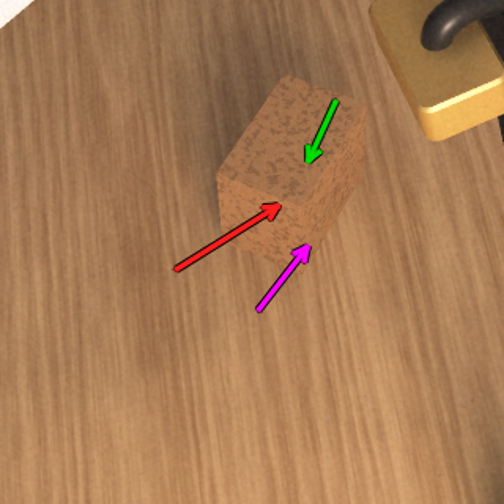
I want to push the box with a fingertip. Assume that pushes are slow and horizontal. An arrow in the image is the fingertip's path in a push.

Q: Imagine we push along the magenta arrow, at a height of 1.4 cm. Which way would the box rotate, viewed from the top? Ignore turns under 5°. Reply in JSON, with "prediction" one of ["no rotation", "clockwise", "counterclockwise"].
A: {"prediction": "counterclockwise"}
